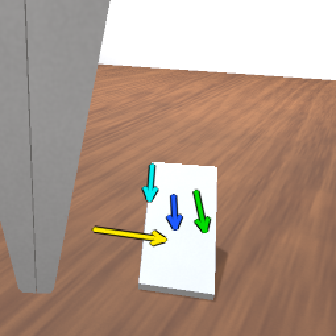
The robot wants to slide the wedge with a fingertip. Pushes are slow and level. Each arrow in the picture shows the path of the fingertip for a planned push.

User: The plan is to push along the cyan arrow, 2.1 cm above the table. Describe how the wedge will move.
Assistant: It slides, and turns counterclockwise by about 15° (seen from above).
